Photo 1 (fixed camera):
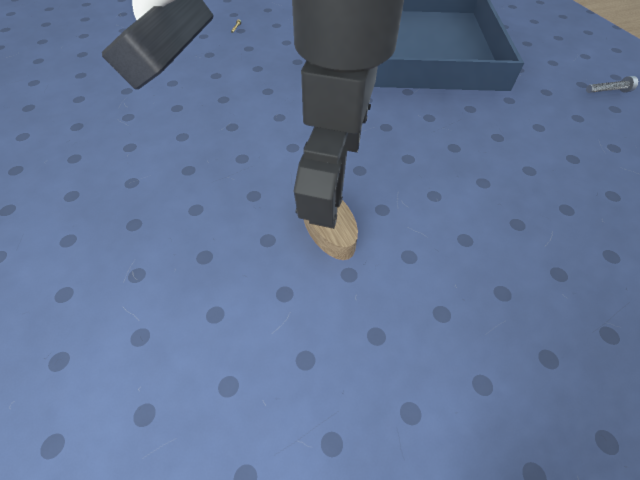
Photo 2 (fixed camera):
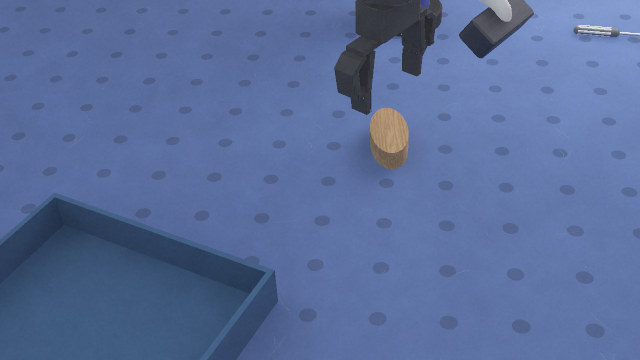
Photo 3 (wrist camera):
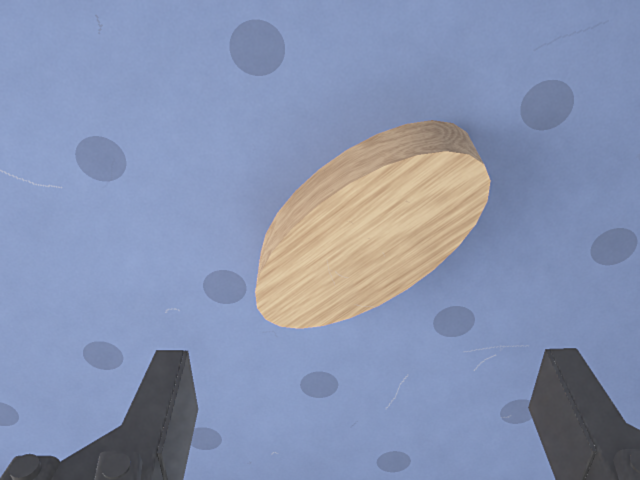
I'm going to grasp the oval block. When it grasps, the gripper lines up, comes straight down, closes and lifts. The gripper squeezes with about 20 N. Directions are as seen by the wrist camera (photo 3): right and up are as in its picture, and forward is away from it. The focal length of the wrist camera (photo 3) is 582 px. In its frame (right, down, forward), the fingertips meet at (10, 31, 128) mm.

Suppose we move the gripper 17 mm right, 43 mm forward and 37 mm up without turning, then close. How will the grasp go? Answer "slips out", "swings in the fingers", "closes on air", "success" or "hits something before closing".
hits something before closing

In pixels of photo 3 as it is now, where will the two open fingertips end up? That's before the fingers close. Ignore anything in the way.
(283, 220) and (539, 219)

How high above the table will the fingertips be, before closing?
7 mm
